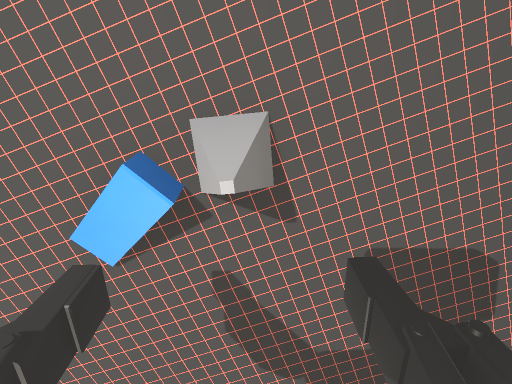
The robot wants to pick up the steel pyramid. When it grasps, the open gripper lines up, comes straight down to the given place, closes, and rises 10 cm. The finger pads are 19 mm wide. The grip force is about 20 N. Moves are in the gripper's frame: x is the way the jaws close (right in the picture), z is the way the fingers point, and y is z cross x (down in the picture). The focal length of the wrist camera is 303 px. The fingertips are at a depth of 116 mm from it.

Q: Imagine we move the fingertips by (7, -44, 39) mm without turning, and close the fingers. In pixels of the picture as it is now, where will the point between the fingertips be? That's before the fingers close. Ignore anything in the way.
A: (242, 145)

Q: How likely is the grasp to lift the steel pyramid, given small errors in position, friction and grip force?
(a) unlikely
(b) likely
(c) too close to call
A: b
